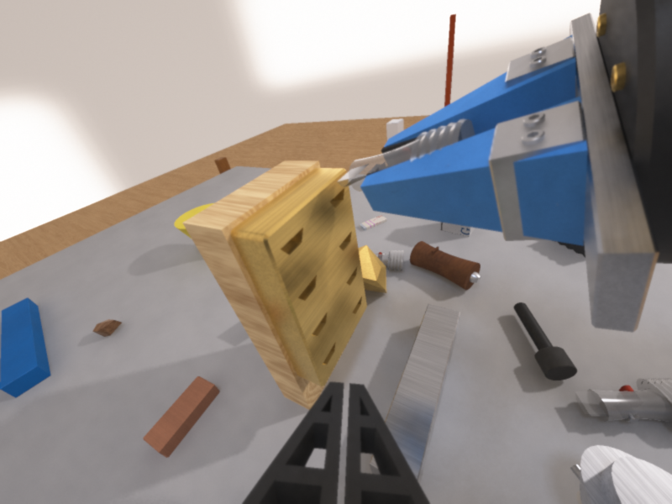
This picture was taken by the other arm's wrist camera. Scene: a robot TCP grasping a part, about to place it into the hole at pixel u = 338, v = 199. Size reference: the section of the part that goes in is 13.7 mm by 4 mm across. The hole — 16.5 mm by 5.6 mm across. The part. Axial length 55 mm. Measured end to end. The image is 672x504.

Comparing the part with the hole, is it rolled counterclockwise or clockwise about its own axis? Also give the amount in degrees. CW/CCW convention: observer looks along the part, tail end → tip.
2° counterclockwise

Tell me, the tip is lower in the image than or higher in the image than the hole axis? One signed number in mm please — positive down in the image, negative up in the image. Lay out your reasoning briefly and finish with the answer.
Tip at (345,179), hole at (338,199)
Gap along the axis ≈ 6.5 mm
Pushed straight in, it lands at (333,179)
Its miss has a component of 19.9 px up in the image
Scale that way ≈ 2.04 px/mm
Offset = 19.9 / 2.04 = 9.8 mm
Answer: -9.8

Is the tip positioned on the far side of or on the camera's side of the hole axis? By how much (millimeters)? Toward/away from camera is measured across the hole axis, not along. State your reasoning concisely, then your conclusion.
Tip at (345,179), hole at (338,199)
Gap along the axis ≈ 6.5 mm
Pushed straight in, it lands at (333,179)
Its miss has a component of 5.9 px towards the camera
Scale that way ≈ 0.98 px/mm
Offset = 5.9 / 0.98 = 6.0 mm
Answer: 6.0 mm to the camera's side

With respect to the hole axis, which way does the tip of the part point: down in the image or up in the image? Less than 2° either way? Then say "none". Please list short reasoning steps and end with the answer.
Tip at (345,179)
20 mm back along its center line: (381,169)
If it were straight, that would be at (385,180)
The difference has a component of 11.0 px up in the image
At about 2.39 px/mm, that's 11.0 / 2.39 = 4.6 mm
Its tail end leans asin(4.6 / 20) = 13° that way, so its tip points down in the image
Answer: down

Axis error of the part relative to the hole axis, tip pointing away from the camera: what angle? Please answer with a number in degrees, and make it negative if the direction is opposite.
11

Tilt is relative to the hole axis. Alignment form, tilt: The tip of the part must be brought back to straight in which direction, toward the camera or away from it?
The tip must be brought back 11° toward the camera.

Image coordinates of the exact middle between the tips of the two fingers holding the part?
(379,173)

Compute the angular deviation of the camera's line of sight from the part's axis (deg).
53

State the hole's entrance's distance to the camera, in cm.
14.1 cm
